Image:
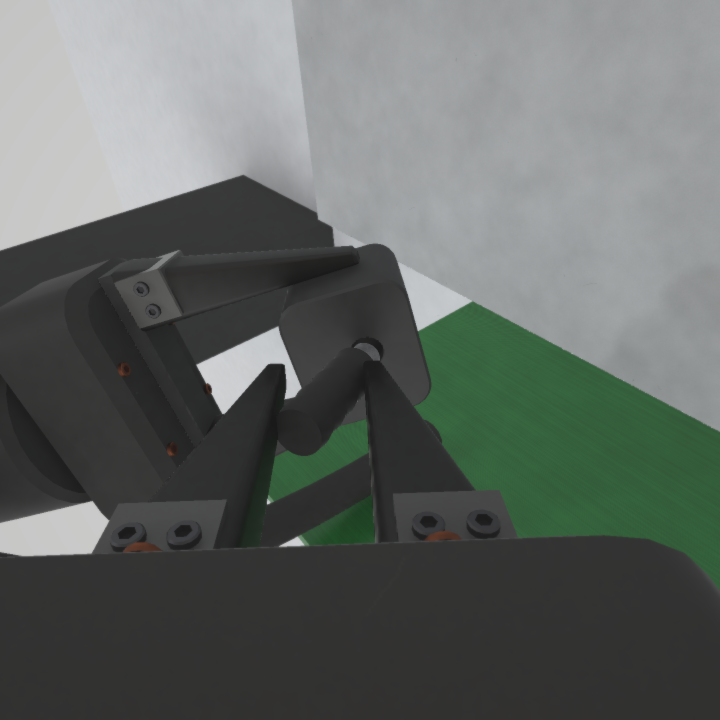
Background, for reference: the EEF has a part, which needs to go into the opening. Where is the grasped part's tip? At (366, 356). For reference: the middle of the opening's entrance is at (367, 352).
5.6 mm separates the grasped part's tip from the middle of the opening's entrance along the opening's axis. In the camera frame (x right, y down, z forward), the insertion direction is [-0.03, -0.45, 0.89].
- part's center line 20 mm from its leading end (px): (339, 385)
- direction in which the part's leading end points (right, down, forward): [0.36, -0.40, 0.84]
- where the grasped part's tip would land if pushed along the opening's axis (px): (365, 348)
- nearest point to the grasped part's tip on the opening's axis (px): (367, 360)

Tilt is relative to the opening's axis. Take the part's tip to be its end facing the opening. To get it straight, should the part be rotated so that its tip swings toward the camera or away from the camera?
Toward the camera

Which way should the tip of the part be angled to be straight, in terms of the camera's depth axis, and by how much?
Toward the camera, 3°

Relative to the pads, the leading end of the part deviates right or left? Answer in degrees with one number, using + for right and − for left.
23

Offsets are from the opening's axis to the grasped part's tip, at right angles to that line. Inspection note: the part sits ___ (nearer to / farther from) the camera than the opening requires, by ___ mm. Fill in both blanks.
Nearer to, 2 mm

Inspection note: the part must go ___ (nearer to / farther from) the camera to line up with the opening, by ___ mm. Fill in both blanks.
Farther from, 2 mm
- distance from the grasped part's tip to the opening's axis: 2 mm
